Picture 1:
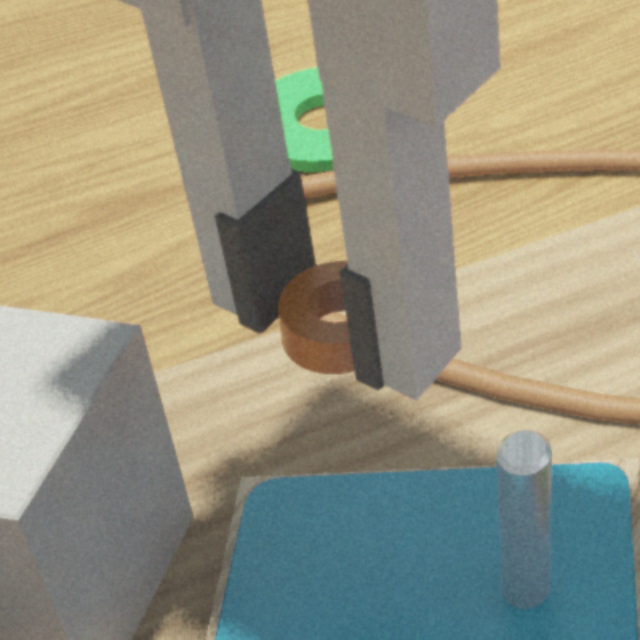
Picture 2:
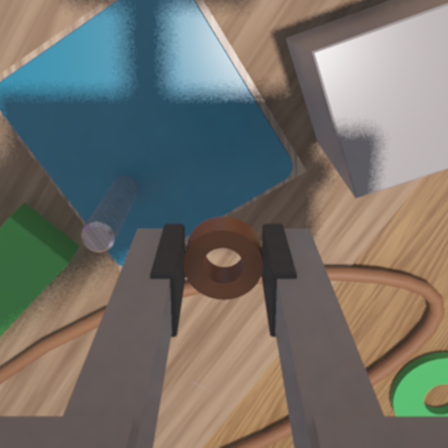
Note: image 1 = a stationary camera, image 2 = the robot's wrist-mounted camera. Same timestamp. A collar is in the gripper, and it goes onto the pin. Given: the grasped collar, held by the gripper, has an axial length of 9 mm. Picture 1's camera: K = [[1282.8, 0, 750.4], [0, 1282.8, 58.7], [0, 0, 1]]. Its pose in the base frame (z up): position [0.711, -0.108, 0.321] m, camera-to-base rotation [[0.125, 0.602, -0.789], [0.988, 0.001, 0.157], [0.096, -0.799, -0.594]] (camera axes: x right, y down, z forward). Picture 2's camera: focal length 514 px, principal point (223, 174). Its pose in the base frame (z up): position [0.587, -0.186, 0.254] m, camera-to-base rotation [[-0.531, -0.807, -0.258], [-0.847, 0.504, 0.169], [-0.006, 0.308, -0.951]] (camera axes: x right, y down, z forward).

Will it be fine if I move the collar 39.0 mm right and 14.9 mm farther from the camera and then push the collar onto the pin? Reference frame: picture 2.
Not yet. That move goes the wrong way. Tilt the collar's rear end 3° closer to the camera, pivoting on its leading end. Shift the collar 39.0 mm left and 14.9 mm farther from the camera. Then slide it straight on.
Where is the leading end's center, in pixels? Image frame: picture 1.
(340, 332)
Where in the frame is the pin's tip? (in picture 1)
(524, 448)
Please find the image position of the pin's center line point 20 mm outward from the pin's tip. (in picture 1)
(523, 384)
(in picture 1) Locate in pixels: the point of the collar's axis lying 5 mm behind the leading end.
(339, 315)
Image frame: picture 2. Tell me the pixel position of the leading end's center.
(224, 250)
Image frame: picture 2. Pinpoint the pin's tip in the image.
(97, 238)
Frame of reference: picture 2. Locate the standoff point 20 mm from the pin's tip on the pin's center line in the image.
(80, 268)
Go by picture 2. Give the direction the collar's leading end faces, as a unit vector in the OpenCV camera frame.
[0.03, -0.36, 0.93]
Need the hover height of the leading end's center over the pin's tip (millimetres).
13.9 mm
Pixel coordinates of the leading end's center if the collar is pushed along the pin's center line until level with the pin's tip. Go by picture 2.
(224, 231)
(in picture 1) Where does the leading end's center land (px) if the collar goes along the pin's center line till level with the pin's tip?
(346, 377)
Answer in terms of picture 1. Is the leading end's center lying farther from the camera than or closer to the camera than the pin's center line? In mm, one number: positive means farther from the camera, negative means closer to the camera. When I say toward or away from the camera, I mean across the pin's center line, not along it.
+24.4
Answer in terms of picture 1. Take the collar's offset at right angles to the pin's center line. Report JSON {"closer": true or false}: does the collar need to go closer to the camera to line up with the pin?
{"closer": true}
